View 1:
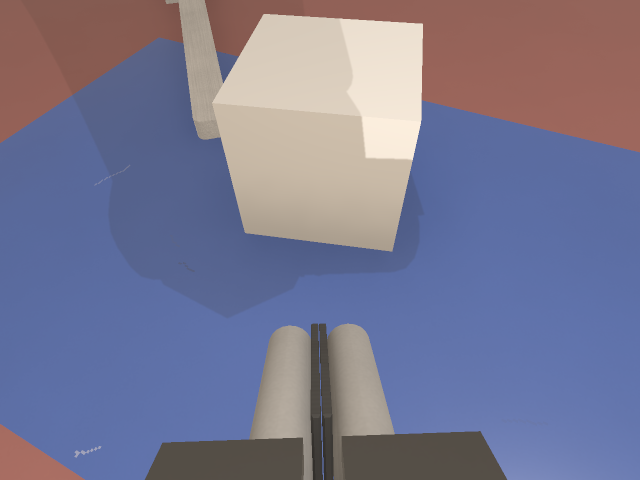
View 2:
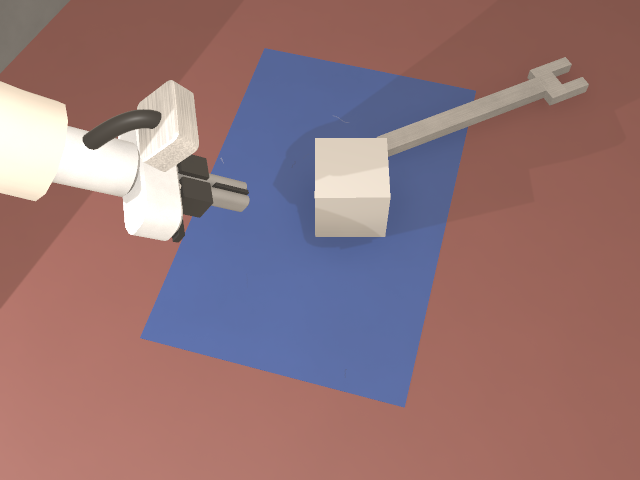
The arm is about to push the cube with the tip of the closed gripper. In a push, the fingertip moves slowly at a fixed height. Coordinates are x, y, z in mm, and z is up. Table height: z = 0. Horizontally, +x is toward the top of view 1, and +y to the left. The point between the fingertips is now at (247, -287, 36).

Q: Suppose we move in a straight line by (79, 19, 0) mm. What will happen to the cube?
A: It slides, and turns clockwise by about 15° (seen from above).

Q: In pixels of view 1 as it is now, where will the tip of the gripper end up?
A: (269, 152)

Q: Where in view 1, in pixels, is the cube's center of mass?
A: (328, 134)
